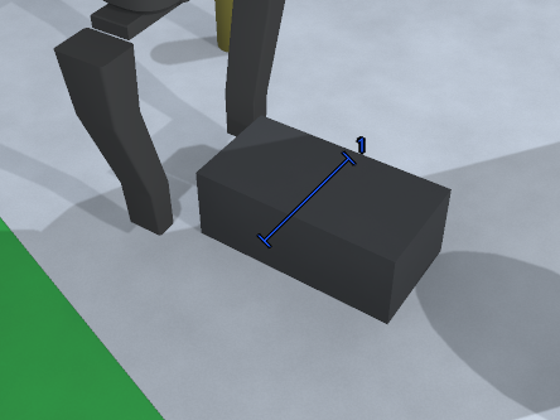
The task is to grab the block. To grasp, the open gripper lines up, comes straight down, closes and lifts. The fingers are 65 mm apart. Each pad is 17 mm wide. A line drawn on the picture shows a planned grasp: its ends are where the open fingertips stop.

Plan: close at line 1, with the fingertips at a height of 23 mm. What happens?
It's held firmly, and lifts cleanly.
